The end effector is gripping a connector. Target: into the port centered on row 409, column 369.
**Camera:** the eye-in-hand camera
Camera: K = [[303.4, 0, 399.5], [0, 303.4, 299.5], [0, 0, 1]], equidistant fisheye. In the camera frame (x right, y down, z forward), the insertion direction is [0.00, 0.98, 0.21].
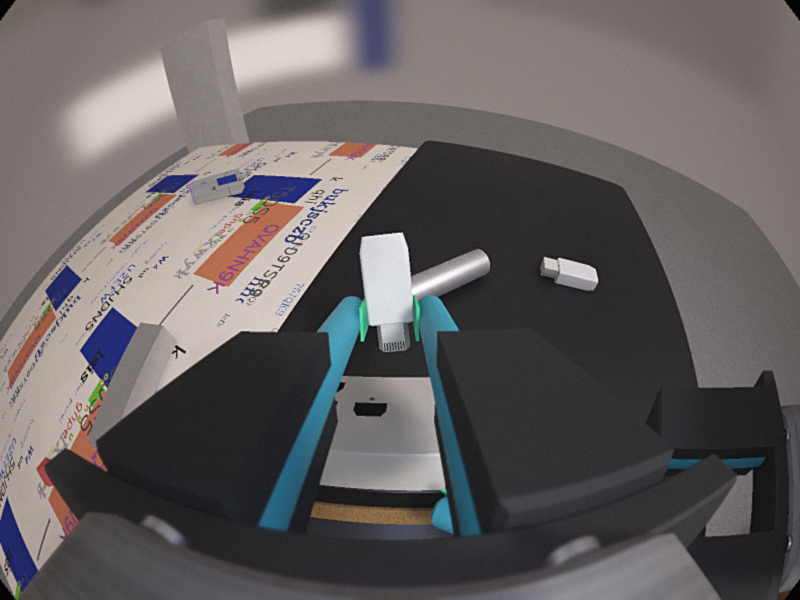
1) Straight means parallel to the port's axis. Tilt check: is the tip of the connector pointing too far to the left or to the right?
right

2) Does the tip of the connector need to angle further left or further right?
Further left

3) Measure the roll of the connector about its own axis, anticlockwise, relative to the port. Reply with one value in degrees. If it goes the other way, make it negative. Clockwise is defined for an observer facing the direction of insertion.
1.7

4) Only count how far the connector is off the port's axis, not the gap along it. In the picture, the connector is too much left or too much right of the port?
Too much right

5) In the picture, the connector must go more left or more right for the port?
More left

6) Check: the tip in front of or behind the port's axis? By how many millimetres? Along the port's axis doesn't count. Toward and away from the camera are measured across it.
16 mm behind

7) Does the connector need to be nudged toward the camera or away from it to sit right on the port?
Toward it
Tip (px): (395, 347)
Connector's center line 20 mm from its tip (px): (389, 300)
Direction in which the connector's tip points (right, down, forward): [0.10, 0.97, 0.20]
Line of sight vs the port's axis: 57.5°
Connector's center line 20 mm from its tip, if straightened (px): (394, 300)
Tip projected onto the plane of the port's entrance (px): (395, 389)
